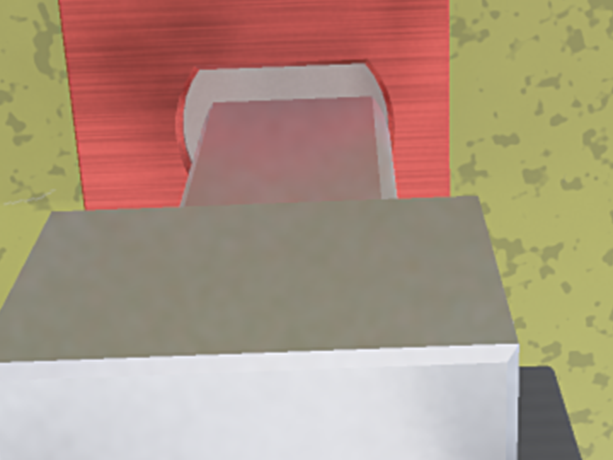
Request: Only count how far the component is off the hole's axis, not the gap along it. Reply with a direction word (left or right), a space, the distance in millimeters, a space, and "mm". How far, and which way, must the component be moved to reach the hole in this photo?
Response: left 1.9 mm
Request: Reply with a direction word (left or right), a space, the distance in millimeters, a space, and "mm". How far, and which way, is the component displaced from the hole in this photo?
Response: right 1.9 mm
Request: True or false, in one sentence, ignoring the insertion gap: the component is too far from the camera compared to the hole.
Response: True, it is too far from the camera.
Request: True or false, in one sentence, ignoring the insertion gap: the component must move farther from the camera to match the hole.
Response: False, it must not move farther from the camera.
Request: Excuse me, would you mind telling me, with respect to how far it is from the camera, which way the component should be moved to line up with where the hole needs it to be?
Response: Nearer the camera
